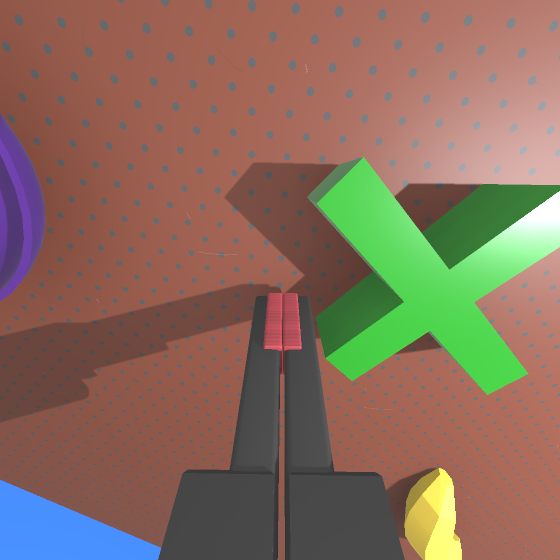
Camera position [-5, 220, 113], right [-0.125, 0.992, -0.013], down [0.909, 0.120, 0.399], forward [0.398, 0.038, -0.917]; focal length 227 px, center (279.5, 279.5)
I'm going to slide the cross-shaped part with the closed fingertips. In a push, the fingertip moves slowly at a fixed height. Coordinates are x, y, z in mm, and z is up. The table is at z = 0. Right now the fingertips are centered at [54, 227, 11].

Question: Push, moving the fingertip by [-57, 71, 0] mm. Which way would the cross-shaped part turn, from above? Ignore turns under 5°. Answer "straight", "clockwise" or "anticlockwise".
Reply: clockwise
